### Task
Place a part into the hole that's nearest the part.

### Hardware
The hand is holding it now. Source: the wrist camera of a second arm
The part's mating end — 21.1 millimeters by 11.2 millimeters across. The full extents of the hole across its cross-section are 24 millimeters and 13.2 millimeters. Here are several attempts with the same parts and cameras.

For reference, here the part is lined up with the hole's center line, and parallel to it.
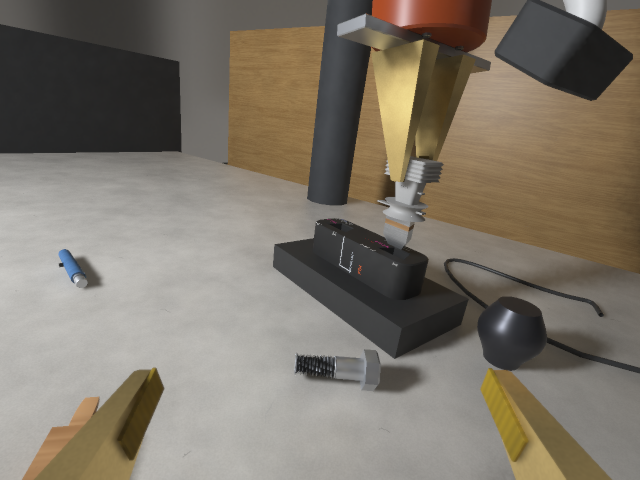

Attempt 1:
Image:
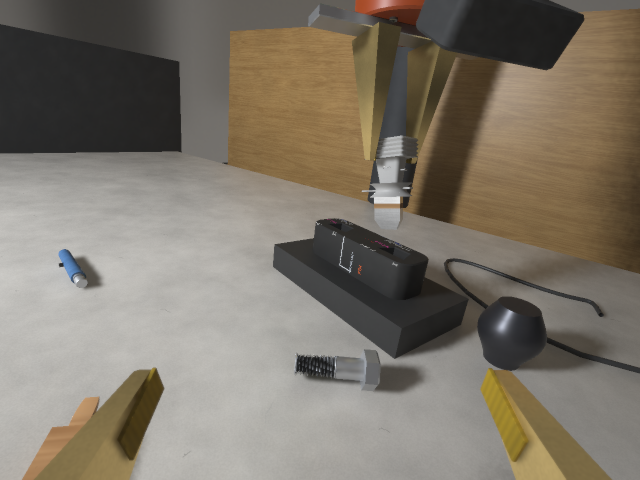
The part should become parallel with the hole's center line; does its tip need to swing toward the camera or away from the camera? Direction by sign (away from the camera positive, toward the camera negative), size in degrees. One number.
10
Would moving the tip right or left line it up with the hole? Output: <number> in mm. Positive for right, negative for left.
7
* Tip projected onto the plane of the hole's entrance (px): x=387, y=249
